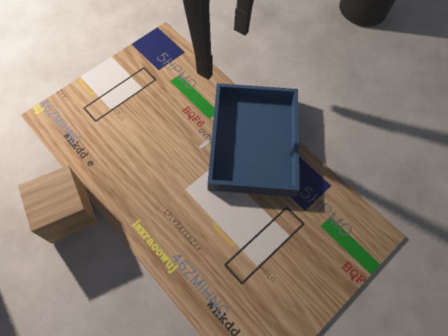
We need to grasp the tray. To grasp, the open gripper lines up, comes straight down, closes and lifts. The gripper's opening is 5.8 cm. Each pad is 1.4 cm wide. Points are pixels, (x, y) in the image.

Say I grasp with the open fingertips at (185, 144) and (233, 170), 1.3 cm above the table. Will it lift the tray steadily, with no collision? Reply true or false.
true
